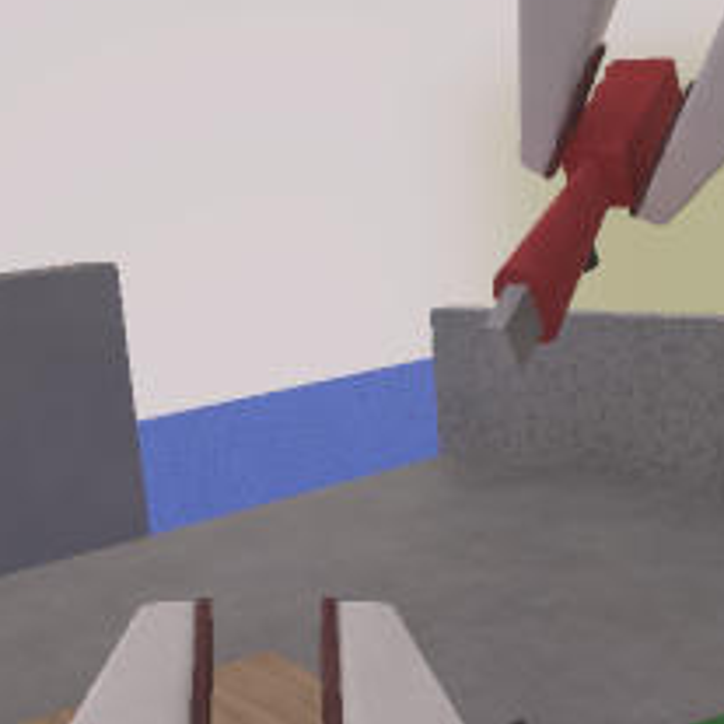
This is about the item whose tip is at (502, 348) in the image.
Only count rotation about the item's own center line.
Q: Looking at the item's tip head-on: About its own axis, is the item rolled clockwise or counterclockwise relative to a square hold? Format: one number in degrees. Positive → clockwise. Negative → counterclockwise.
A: -28
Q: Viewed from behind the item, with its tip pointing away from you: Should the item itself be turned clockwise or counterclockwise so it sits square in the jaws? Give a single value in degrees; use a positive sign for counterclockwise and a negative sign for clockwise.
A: 28
